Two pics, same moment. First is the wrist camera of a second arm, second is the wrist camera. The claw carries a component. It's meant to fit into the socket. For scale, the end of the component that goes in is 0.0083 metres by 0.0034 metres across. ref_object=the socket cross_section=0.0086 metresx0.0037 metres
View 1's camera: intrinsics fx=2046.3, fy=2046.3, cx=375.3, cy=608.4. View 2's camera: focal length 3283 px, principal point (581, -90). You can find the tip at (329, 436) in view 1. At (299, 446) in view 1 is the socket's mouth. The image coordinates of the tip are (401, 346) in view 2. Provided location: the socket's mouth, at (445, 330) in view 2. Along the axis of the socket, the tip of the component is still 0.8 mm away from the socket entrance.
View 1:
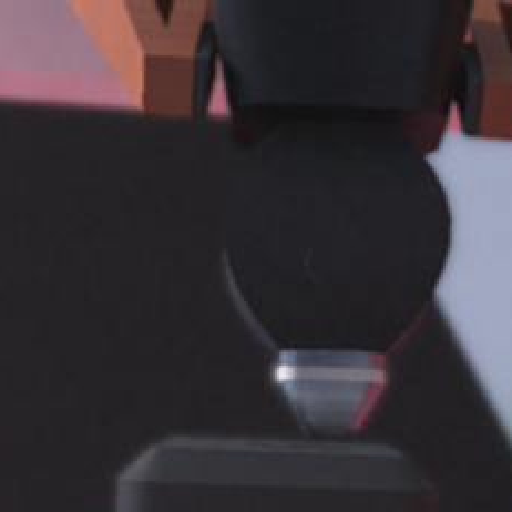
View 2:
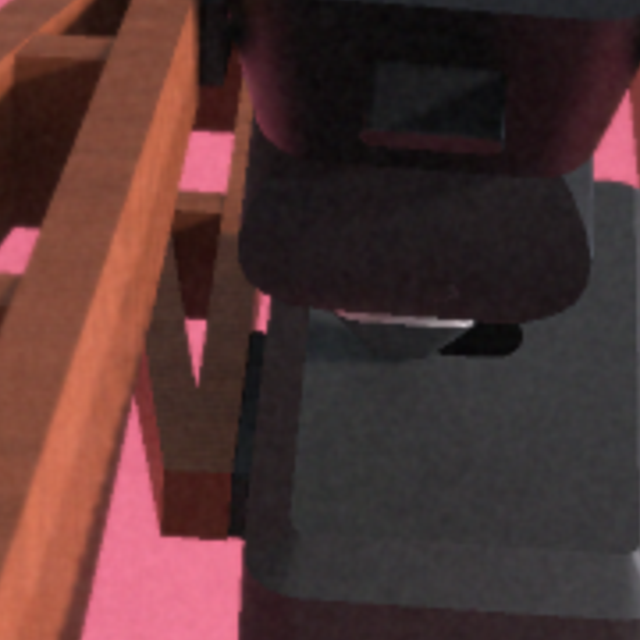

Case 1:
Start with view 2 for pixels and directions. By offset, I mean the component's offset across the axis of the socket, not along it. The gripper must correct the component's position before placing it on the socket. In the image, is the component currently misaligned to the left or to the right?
To the left

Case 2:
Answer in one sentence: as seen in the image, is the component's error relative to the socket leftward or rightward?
Its error is leftward.

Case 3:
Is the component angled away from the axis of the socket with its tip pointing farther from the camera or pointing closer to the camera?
Farther

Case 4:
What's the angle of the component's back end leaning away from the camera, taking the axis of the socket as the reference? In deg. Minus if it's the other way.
-8

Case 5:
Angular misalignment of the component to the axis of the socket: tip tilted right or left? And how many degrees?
Left, 1 deg

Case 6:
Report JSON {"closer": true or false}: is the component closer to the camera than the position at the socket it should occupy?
{"closer": true}
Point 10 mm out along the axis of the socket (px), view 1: (303, 315)
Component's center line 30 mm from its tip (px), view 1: (340, 55)
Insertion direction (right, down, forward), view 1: [-0.04, 0.99, 0.11]
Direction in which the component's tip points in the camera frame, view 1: [-0.03, 1.00, -0.03]
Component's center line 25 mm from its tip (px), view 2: (434, 37)
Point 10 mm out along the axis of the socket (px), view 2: (459, 196)
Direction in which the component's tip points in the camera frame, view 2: [-0.10, 0.69, 0.71]
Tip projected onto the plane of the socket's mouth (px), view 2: (400, 356)
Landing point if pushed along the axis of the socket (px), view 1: (329, 447)

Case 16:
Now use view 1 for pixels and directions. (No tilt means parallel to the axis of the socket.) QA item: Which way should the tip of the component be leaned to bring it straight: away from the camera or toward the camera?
The tip should be leaned 8° away from the camera.

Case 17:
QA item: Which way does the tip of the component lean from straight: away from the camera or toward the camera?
The tip leans 8° toward the camera.
